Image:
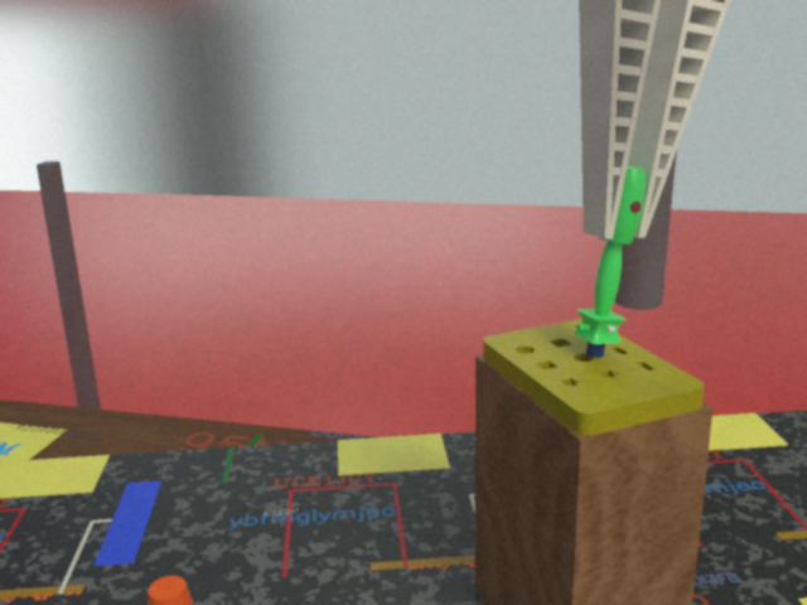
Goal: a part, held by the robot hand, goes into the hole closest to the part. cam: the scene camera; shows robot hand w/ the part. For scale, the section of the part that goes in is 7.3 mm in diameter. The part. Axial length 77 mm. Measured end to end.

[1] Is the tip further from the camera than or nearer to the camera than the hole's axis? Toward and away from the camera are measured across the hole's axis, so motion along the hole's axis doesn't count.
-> Further

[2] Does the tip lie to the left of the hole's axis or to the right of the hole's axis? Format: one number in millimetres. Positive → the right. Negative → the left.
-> +4

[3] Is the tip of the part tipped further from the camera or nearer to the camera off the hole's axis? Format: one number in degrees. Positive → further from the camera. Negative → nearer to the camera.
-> -7

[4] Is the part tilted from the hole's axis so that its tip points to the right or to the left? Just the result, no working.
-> Left

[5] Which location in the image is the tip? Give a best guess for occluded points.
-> [594, 354]

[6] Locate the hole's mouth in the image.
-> [583, 357]

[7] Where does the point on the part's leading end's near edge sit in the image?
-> [594, 357]

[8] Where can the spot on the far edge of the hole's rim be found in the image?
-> [583, 353]

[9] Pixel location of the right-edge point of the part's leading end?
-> [603, 356]

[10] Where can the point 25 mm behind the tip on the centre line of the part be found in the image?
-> [604, 296]

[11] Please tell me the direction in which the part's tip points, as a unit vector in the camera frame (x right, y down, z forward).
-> [-0.10, 0.96, 0.25]

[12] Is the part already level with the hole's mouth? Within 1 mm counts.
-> Yes

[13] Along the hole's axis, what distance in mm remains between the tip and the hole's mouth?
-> 1 mm

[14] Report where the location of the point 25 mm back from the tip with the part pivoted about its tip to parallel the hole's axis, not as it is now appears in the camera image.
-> [597, 297]

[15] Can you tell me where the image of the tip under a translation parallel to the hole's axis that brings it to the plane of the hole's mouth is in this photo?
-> [594, 356]
